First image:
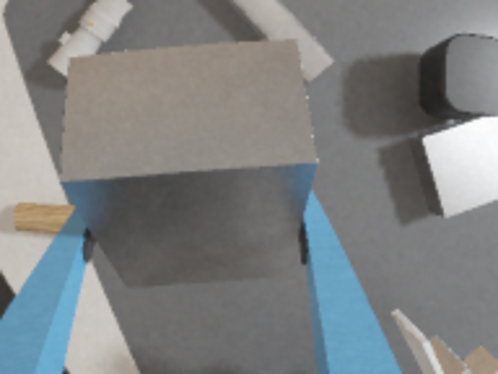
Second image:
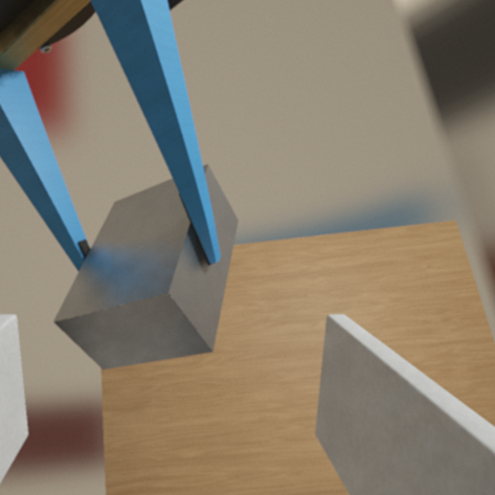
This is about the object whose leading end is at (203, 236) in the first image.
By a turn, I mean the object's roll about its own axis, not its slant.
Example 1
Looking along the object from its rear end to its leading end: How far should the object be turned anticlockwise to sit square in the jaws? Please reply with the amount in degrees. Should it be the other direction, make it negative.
-5
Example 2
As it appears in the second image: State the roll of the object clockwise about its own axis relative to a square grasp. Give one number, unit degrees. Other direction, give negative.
5
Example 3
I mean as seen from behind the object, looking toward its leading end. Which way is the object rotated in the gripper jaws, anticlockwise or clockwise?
Anticlockwise
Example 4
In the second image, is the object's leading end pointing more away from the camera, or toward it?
Toward
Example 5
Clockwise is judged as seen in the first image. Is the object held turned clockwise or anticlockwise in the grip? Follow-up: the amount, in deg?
Anticlockwise, 5°
